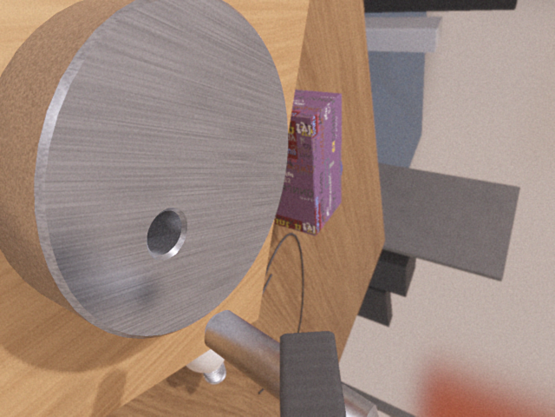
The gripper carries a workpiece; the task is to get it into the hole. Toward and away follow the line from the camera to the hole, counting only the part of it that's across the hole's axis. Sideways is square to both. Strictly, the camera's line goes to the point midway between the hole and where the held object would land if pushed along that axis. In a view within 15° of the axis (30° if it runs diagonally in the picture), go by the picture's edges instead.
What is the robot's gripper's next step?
Swing the workpiece's rear end 7 degrees toward the top of the picture, pivoting on its tip. Shift the workpiece 17.2 mm toward the top of the picture and 19.4 mm toward the viewer. Then push it straight in.
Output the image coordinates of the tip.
(214, 325)
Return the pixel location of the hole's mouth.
(168, 234)
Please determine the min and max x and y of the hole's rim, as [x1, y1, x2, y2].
[150, 211, 184, 256]
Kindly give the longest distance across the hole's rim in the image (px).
47 px
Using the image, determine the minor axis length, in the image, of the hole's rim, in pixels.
31 px
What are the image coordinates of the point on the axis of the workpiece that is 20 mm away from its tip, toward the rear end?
(270, 364)
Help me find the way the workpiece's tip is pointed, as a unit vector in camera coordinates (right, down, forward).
[-0.79, -0.32, 0.52]
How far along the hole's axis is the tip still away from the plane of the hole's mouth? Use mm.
12.5 mm
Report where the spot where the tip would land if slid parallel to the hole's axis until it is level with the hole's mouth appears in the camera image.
(181, 309)
